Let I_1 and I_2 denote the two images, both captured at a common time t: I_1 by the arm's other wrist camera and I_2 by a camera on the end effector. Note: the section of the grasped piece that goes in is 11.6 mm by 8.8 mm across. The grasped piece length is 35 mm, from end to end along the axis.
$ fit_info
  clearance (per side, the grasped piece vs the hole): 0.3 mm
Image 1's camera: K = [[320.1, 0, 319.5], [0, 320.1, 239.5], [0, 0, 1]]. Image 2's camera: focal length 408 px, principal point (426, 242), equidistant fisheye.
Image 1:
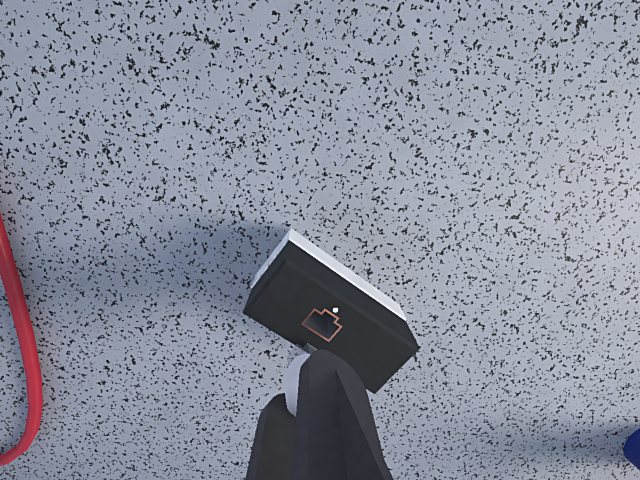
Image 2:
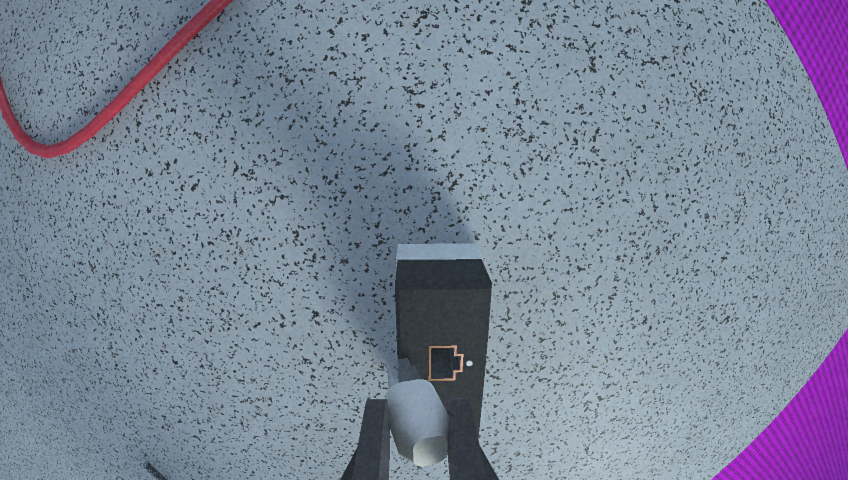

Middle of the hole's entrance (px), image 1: (321, 325)
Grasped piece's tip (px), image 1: (303, 357)
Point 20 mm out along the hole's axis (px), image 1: (323, 359)
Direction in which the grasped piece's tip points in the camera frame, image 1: [-0.18, -0.10, 0.98]
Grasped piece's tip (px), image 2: (397, 373)
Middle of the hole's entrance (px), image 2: (442, 363)
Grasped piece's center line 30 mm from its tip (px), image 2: (424, 437)
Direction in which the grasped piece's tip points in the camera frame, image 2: [-0.29, -0.30, 0.91]
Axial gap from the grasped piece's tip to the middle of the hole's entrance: 3 mm
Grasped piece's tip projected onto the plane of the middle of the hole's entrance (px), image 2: (397, 368)
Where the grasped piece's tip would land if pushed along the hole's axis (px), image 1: (303, 352)
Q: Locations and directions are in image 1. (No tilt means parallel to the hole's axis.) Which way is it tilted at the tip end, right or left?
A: left
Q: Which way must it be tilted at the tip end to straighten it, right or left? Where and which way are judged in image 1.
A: right
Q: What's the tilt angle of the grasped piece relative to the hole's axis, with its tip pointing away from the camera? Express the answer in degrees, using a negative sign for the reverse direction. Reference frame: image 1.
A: 12
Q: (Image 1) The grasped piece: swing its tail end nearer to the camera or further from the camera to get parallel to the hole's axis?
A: Further
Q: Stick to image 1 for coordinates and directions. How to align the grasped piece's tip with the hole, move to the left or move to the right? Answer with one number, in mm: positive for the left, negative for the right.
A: -7
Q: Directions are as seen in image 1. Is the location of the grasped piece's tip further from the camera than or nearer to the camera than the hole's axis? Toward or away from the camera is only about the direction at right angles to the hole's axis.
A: Further
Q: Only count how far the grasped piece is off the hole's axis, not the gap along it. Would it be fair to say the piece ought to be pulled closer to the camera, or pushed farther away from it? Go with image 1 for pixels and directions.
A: pulled
